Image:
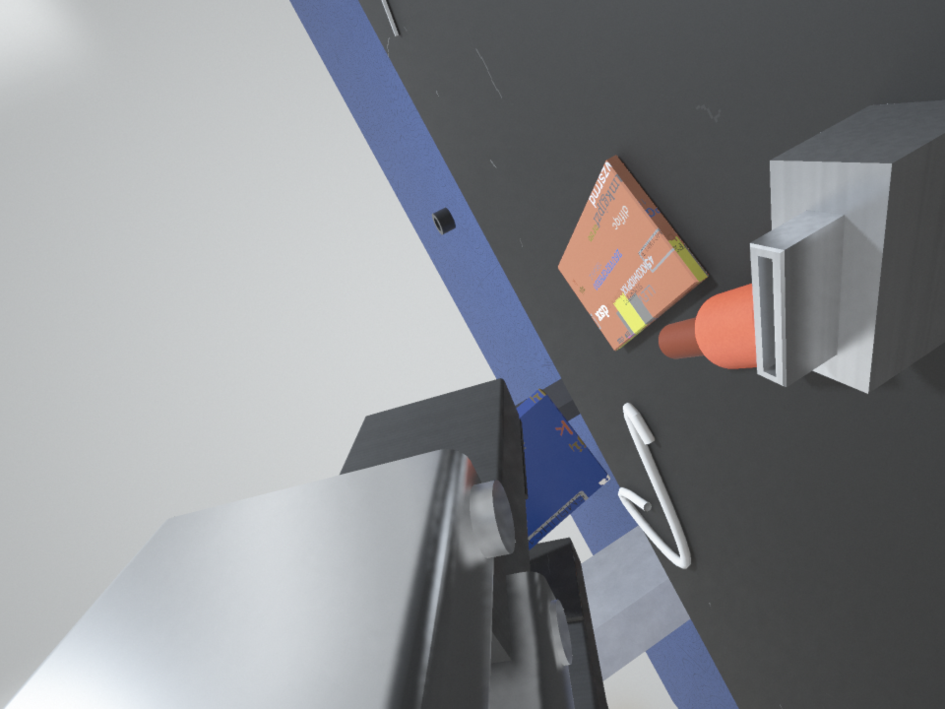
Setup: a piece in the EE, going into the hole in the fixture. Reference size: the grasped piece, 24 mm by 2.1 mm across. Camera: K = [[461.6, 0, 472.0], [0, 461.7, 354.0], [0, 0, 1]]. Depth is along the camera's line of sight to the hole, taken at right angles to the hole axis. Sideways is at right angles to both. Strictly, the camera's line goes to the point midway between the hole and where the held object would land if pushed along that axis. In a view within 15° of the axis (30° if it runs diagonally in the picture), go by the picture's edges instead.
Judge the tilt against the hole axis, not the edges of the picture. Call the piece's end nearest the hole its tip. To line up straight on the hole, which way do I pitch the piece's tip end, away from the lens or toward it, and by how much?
Away from the lens, 10°
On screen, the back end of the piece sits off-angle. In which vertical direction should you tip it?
Up
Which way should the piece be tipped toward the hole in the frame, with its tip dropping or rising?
dropping
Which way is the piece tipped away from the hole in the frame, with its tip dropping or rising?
rising
